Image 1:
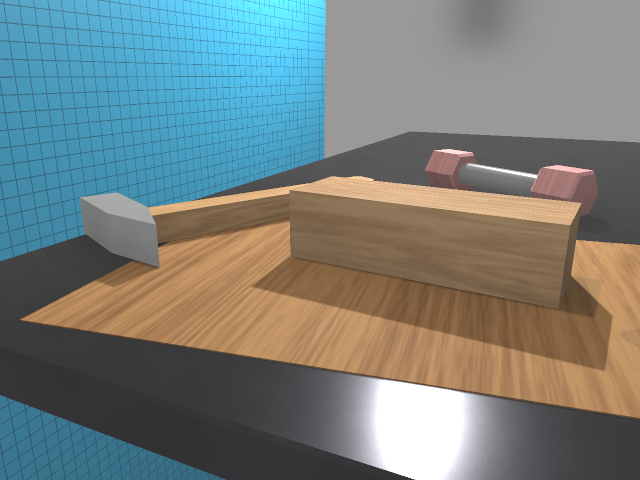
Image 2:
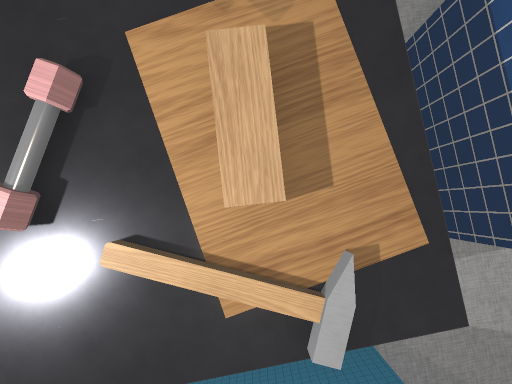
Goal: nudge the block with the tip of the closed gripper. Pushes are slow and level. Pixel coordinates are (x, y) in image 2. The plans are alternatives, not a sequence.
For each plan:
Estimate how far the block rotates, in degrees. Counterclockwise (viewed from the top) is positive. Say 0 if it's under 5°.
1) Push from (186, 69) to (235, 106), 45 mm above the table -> -14
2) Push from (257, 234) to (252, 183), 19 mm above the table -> 0
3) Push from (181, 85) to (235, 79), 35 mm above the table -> -19
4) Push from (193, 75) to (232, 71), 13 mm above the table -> -17
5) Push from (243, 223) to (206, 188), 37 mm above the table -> -18
